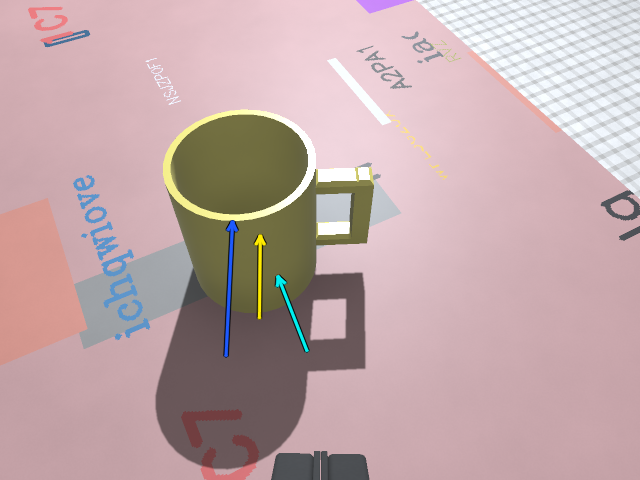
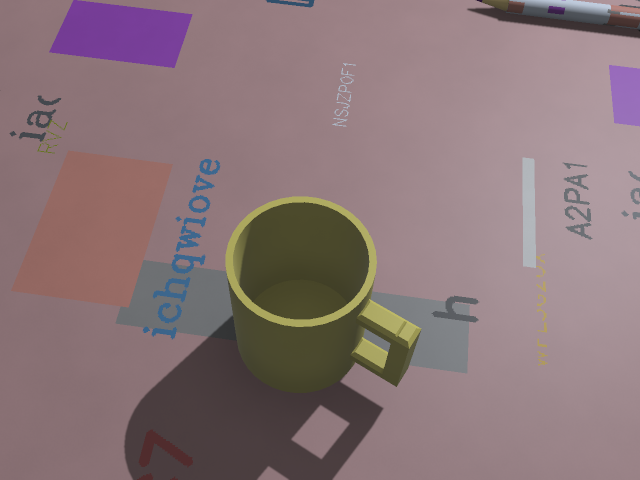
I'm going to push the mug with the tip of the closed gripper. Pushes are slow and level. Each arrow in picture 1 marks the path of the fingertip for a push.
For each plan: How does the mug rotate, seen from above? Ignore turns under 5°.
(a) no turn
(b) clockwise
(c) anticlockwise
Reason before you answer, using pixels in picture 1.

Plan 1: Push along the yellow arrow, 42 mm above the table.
Center of mass: [262, 221]
Path: [259, 317] to [260, 236]
The line of the push goes through the center of mass.
That leaves almost no lever to turn it.
Answer: a
